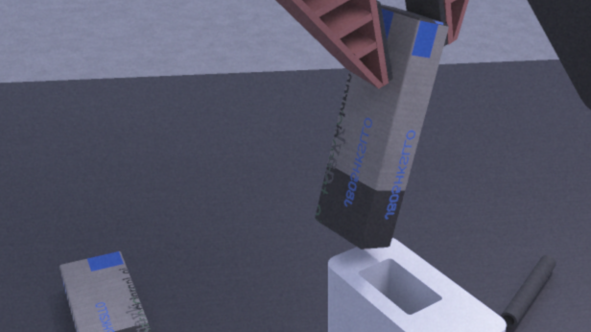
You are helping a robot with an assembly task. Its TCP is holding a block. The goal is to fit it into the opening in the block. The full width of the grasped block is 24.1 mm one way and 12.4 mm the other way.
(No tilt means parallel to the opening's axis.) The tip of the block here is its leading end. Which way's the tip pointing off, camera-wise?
Toward the camera.
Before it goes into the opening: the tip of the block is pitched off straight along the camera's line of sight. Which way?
Toward the lens
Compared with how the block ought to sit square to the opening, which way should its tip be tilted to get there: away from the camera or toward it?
Away from the camera
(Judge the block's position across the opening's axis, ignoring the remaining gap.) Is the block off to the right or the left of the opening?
It's off to the left.
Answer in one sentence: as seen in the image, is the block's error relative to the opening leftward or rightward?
Its error is leftward.
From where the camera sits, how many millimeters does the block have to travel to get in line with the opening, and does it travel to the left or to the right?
15.2 mm, to the right
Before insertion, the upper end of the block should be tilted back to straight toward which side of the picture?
Left
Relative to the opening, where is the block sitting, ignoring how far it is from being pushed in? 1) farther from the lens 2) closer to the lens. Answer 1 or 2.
1
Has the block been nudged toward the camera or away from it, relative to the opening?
Away from it
